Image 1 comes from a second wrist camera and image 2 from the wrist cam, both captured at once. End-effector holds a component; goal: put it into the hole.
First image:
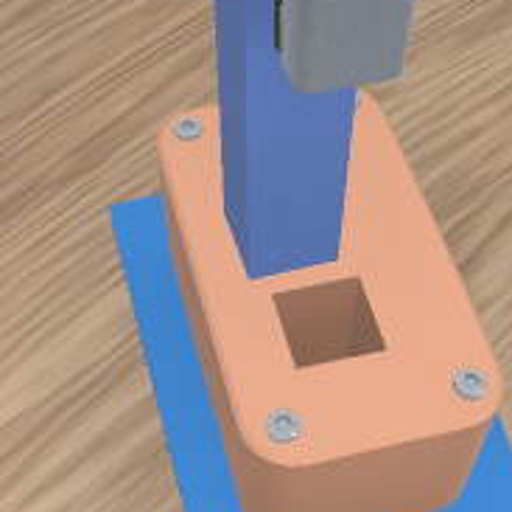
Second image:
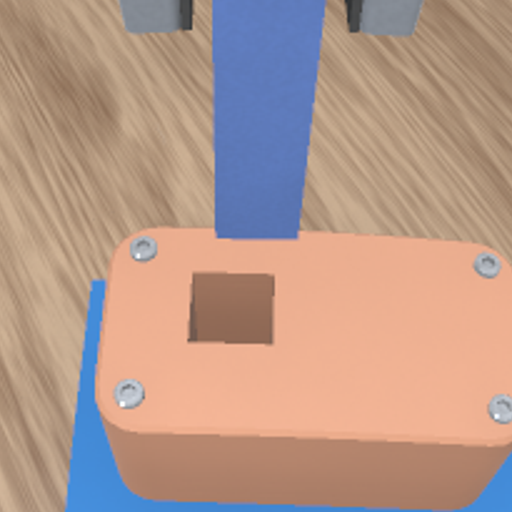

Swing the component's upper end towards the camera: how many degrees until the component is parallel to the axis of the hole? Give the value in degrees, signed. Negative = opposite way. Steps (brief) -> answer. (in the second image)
Bottom at (256, 210)
30 mm back along its center line: (264, 51)
If it were straight, that would be at (261, 50)
The difference has a component of 1.1 px closer to the camera
At about 5.61 px/mm, that's 1.1 / 5.61 = 0.2 mm
Its upper end leans asin(0.2 / 30) = 0° that way
Final answer: 0
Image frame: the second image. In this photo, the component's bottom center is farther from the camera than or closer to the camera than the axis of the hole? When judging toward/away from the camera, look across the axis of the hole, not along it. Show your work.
The second image: bottom at (256, 210), hole at (231, 307)
The first image: bottom at (280, 239), hole at (328, 321)
Let g be the gap along the axis, d the offset away from the second image's camera, and s the offset to the right in the second image
s ≈ 3.3 mm
In the second image it looks 13.6 mm out along the axis: 0.54 g + 0.84 d - 0.02 s = 13.6
In the first image it looks 9.5 mm out along the axis: 0.56 g - 0.32 d + 0.77 s = 9.5
Solving: g = 15.9 mm, d = 6.1 mm
Final answer: Farther
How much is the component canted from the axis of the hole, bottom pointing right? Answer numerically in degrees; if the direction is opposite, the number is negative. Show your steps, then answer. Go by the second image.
Bottom at (256, 210)
30 mm back along its center line: (264, 51)
If it were straight, that would be at (261, 50)
The difference has a component of 2.4 px right
At about 8.96 px/mm, that's 2.4 / 8.96 = 0.3 mm
Its upper end leans asin(0.3 / 30) = 1° that way, so its bottom points left
Final answer: -1
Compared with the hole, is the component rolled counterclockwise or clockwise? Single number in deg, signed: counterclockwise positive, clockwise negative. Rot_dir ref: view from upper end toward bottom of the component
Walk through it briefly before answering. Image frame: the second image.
Across its bottom, its midline runs from (221, 210) to (291, 211)
Matched to the hole, that would run from (221, 209) to (291, 212)
So it's rolled about 2° counterclockwise
Final answer: 2
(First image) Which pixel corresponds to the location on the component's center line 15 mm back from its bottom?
(282, 155)
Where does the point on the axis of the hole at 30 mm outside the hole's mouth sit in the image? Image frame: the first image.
(343, 173)
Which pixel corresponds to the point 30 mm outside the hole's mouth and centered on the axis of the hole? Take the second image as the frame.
(231, 178)
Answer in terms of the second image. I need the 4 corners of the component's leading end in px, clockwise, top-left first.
(221, 184), (290, 185), (292, 238), (220, 237)
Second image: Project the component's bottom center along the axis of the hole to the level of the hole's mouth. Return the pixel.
(254, 274)
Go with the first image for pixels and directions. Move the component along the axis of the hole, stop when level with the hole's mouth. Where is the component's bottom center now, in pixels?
(278, 312)
